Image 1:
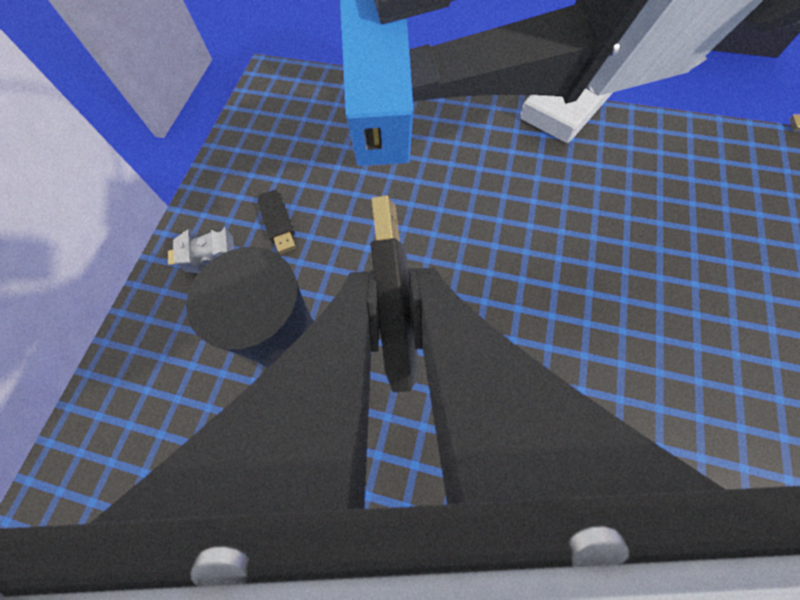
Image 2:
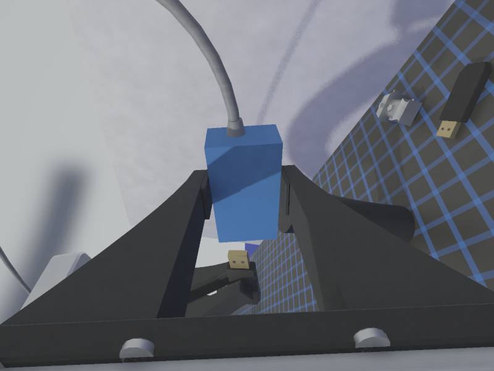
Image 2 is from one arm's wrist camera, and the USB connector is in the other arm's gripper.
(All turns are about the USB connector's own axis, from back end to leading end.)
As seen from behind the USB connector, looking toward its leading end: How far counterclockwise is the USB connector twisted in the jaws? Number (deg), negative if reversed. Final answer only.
10
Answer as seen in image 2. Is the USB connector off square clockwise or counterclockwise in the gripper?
clockwise
